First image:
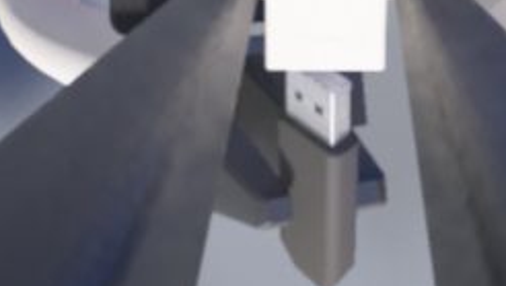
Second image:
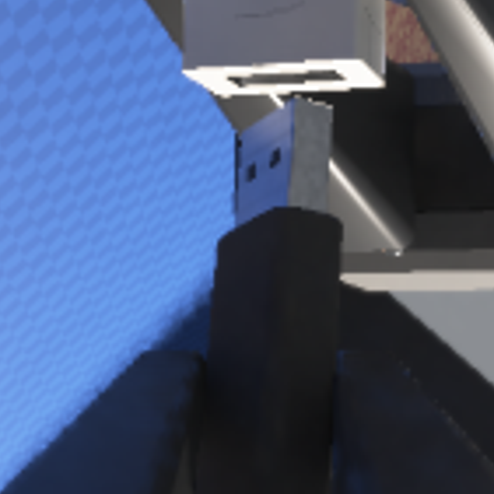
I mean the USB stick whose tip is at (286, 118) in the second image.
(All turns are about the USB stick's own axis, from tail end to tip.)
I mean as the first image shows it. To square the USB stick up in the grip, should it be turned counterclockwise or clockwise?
Clockwise

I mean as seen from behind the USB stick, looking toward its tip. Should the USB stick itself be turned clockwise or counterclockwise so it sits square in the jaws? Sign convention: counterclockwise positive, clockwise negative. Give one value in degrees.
28

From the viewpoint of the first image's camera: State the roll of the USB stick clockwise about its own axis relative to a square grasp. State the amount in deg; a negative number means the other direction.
-28
